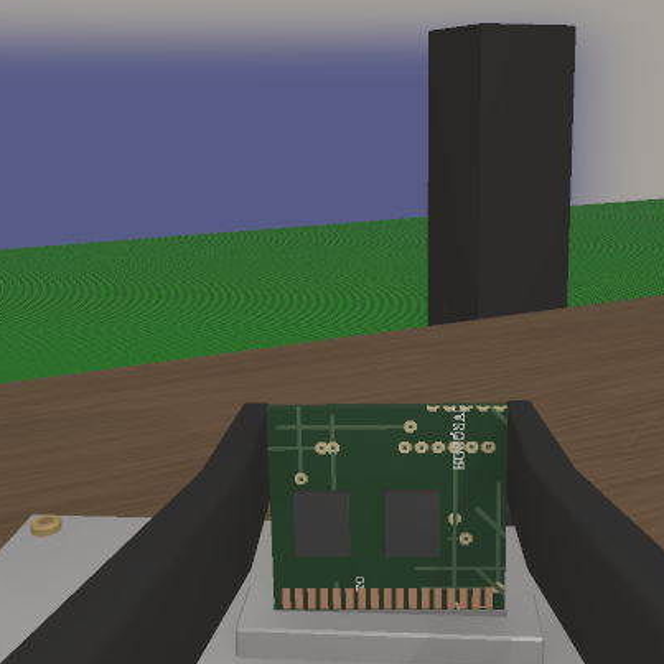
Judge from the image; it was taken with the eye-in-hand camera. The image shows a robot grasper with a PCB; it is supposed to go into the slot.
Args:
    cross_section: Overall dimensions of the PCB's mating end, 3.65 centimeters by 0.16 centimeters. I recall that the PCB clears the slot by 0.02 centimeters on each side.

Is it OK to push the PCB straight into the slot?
No. Turn the PCB 3° clockwise, as seen from its top. Then guide it straight in.
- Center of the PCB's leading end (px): (389, 607)
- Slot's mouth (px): (389, 608)
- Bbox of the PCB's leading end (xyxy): [274, 604, 504, 610]
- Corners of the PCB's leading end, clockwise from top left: (275, 604), (503, 604), (504, 610), (274, 610)
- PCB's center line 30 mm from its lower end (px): (387, 430)
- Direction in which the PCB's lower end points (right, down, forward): [0.02, 0.98, 0.18]

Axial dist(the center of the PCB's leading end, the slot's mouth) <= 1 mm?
Yes
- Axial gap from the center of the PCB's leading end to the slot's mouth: 0.3 mm
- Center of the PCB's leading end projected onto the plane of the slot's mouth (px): (389, 609)
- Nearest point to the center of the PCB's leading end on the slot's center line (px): (389, 607)
